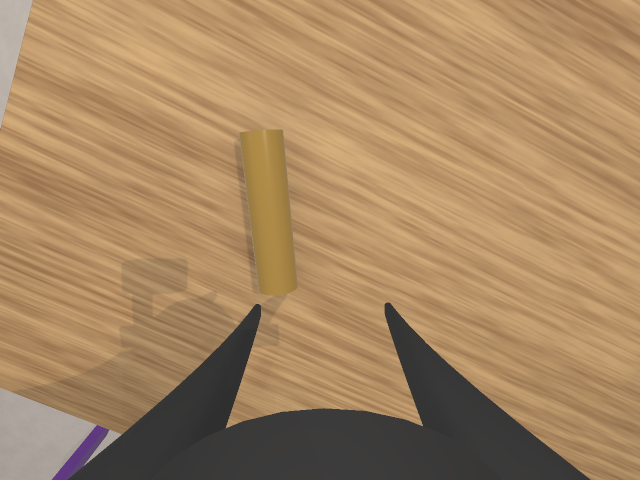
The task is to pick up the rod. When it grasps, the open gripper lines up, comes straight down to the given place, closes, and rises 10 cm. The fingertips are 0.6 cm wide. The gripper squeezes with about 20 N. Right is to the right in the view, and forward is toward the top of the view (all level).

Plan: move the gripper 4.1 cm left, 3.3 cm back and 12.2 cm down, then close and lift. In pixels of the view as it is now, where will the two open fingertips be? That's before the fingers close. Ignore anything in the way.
(238, 282) and (307, 281)

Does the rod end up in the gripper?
No.

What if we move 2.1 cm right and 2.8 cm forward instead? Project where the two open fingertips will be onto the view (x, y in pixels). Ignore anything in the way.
(305, 252) and (434, 250)

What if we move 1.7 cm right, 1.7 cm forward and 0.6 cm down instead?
(297, 270) and (419, 269)
